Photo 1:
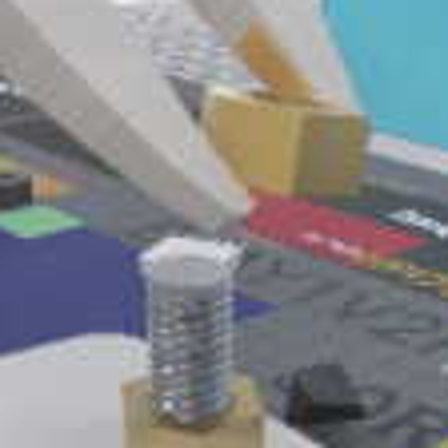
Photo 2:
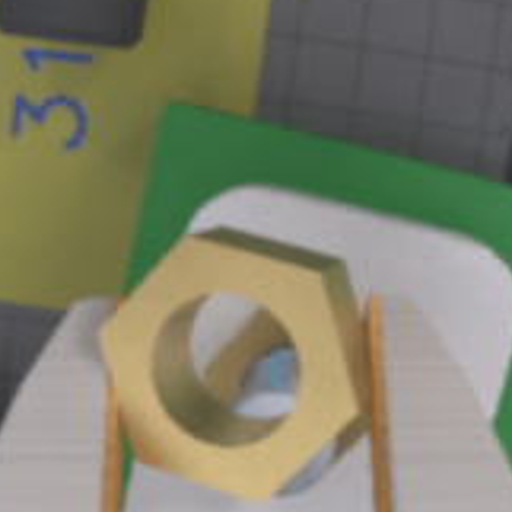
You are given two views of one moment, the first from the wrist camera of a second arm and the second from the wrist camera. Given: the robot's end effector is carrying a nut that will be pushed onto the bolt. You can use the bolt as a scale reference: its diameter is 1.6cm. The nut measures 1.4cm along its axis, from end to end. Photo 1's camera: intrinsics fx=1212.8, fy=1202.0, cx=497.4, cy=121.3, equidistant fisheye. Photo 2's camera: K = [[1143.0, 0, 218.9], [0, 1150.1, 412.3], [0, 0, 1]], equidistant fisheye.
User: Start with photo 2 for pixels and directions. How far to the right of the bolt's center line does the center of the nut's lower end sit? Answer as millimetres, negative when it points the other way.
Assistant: -1.2
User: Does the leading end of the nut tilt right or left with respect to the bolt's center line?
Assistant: right
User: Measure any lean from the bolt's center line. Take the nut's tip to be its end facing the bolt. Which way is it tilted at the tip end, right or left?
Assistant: right
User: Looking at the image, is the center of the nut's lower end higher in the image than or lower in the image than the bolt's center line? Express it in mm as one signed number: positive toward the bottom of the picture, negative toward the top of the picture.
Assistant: -17.5
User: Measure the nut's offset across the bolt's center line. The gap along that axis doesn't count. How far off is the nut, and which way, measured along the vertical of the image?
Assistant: 17.5 mm toward the top
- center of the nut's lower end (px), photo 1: [274, 180]
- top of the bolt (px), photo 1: [189, 268]
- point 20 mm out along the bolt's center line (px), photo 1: [190, 161]
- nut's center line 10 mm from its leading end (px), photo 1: [283, 121]
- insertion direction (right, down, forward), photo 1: [-0.08, 0.97, 0.23]
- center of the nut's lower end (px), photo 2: [258, 348]
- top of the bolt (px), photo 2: [278, 444]
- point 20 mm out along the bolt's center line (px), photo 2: [266, 492]
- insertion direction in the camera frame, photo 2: [0.12, -0.26, 0.96]
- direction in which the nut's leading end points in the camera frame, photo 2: [0.29, -0.23, 0.93]
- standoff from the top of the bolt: 20.0 mm
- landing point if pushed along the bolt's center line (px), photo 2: [271, 317]
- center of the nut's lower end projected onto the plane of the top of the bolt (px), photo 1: [271, 290]
